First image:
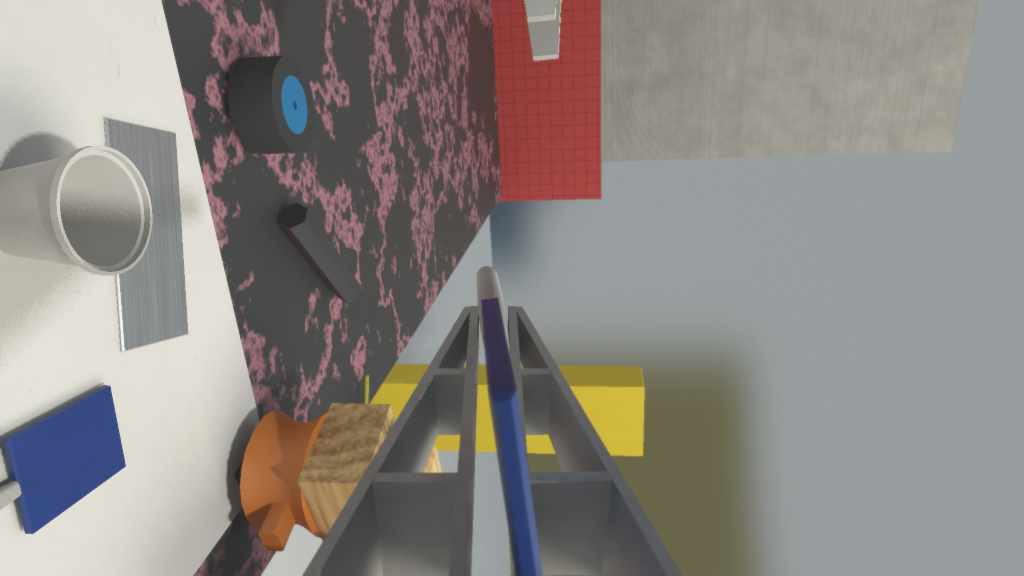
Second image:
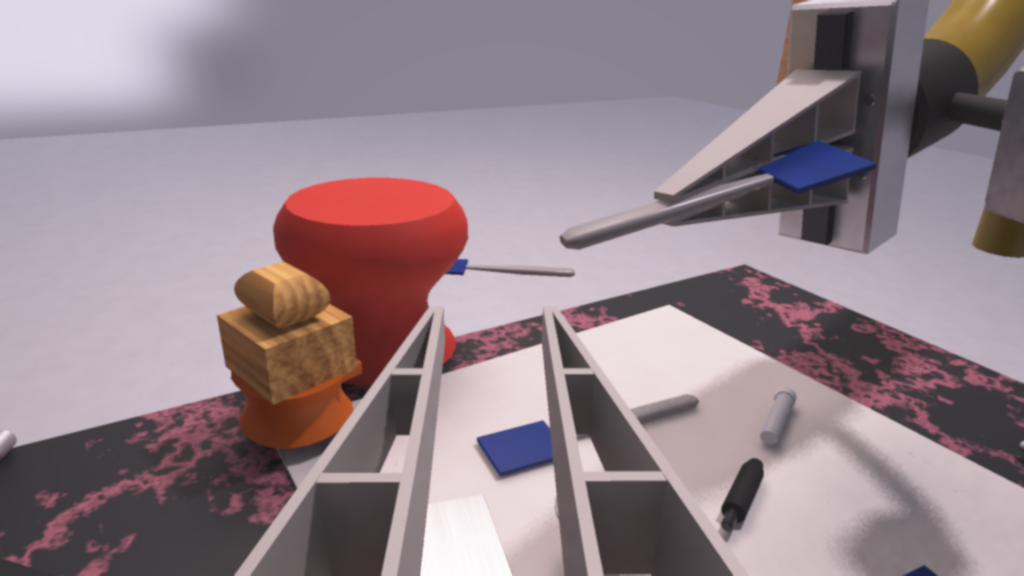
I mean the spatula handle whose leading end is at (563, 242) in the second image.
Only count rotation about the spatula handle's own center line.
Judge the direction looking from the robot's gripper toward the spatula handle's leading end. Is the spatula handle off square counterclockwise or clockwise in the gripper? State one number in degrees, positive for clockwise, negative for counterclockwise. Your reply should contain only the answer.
-8.2
